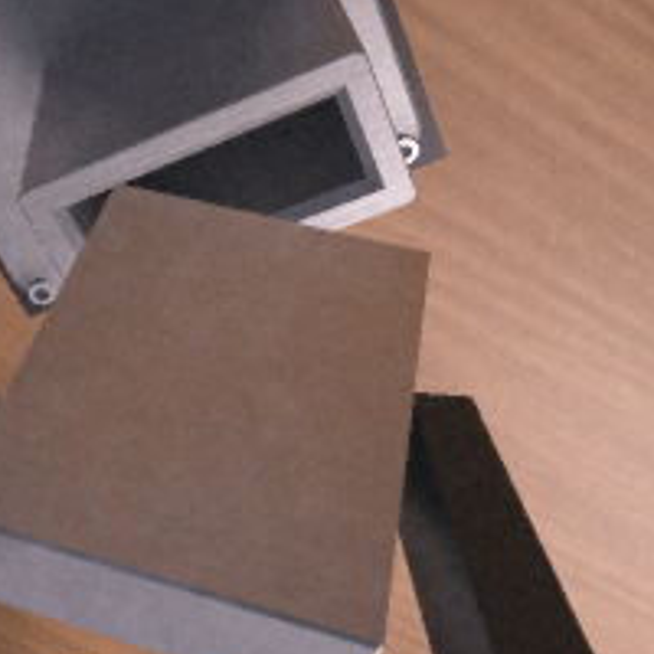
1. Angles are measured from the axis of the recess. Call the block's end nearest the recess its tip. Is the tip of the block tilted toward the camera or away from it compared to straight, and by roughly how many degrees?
Toward the camera, 3°

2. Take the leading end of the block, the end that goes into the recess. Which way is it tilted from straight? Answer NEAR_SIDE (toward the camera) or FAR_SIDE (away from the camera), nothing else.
NEAR_SIDE

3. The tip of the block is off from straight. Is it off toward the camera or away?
toward

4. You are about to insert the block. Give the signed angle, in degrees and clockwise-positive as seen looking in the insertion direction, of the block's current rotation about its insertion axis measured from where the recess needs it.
+30°

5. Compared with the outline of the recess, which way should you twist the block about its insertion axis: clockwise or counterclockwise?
Twist it counterclockwise.

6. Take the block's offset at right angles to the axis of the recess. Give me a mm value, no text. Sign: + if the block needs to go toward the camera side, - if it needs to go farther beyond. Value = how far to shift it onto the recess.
-2.3

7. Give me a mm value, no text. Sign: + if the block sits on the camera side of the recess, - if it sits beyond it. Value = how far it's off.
2.3

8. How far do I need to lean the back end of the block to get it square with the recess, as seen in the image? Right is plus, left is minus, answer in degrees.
17°

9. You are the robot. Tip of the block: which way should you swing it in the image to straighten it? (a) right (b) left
b

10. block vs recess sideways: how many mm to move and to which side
5.7 mm, left

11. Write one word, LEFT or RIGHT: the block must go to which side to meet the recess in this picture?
LEFT

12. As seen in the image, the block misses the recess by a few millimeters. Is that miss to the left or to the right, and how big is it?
To the right, 5.7 mm
